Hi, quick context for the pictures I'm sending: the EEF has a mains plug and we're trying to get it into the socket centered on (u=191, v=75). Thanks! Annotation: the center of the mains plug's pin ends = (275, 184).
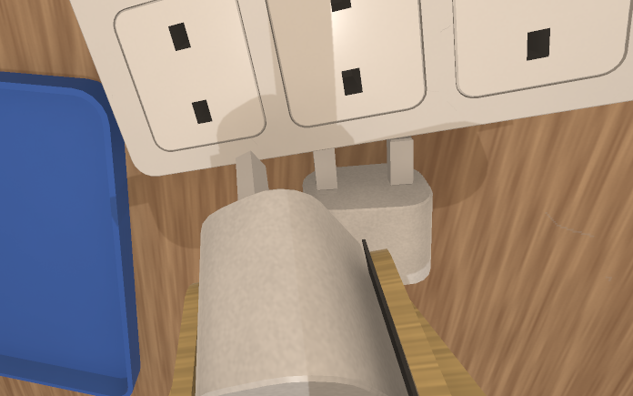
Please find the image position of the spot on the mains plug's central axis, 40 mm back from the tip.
(305, 377)

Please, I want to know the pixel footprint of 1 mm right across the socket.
3.6

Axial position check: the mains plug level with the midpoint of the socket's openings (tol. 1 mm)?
No

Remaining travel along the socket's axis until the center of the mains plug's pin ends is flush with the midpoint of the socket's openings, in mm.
18.6 mm

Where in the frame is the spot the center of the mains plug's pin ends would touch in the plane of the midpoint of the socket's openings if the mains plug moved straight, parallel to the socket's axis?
(276, 150)

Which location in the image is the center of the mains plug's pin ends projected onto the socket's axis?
(173, 97)

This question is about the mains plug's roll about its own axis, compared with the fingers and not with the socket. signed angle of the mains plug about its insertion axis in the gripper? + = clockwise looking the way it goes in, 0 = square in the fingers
-16°

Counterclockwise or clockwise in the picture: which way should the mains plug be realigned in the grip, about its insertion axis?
clockwise

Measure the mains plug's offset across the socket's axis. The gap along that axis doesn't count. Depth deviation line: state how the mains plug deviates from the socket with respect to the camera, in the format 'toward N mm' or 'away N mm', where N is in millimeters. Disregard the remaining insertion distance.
away 13.9 mm

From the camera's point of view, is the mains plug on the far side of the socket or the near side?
The far side

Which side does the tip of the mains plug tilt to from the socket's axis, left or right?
Left

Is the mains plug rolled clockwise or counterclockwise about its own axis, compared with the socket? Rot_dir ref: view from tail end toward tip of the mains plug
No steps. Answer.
Counterclockwise

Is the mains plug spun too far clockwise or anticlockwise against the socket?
anticlockwise

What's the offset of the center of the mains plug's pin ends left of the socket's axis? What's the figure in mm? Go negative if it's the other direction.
-29.4

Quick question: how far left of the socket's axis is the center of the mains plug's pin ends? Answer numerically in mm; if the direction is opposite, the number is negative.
-29.4

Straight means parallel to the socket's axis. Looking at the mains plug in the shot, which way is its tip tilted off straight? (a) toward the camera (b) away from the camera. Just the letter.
a

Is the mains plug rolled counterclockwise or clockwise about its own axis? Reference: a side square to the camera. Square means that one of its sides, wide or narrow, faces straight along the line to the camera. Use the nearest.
Counterclockwise
